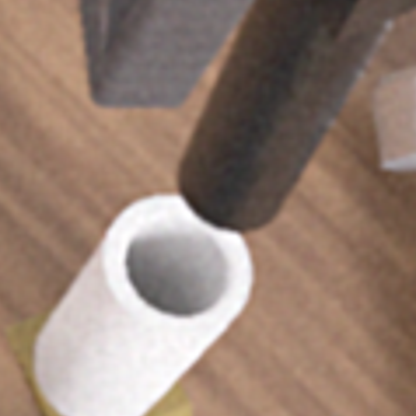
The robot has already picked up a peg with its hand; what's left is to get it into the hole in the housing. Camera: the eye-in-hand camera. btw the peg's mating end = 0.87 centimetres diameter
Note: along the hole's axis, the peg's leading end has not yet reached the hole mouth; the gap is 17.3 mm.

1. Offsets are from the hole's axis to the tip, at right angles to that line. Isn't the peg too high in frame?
Yes
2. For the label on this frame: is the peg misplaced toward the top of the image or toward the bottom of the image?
Top
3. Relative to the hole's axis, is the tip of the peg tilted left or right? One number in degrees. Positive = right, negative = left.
5
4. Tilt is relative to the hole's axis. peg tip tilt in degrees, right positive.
5
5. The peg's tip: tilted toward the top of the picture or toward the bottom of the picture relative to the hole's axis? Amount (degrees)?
0 degrees
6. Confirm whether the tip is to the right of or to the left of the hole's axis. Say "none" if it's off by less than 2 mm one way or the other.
none
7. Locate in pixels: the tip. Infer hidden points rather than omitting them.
(229, 186)
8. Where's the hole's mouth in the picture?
(177, 265)
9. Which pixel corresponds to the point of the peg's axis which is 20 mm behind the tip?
(279, 89)
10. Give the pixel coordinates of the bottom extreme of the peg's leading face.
(235, 227)
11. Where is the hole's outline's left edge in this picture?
(124, 265)
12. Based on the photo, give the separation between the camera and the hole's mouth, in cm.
19.6 cm
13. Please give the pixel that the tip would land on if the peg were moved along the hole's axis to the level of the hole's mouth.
(175, 254)
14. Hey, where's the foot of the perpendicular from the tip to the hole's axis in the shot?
(231, 197)
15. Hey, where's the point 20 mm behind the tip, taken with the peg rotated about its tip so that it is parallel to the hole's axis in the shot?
(304, 90)
